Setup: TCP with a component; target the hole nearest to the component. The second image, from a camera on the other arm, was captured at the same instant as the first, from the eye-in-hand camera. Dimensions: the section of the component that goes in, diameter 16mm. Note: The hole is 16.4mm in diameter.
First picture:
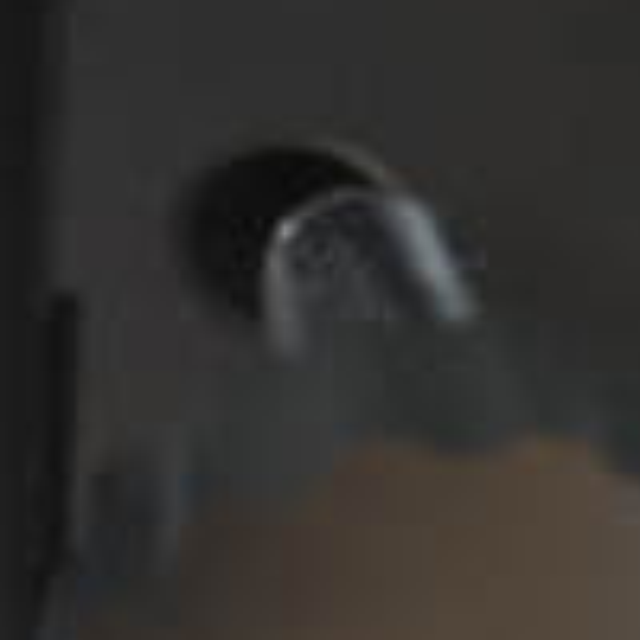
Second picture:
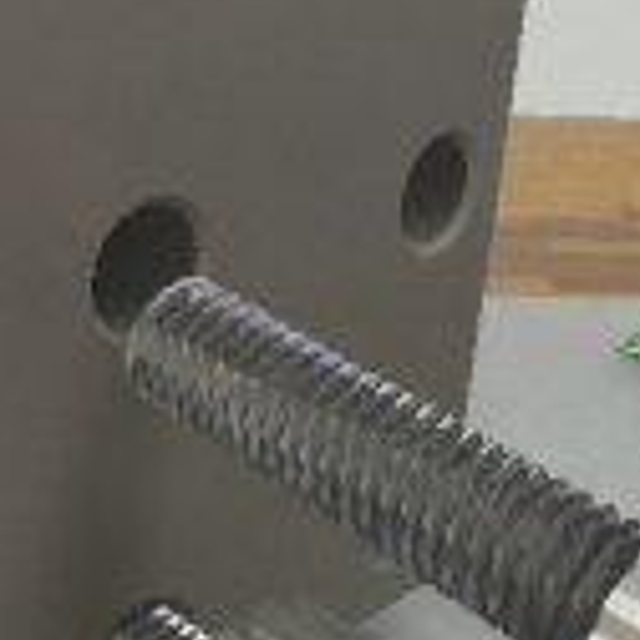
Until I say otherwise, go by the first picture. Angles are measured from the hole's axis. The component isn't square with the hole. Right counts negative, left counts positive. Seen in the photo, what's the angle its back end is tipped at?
-6°
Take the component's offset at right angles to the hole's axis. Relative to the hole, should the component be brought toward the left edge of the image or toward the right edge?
It should be brought toward the left edge.
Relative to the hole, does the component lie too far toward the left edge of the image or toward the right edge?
It lies too far toward the right edge.
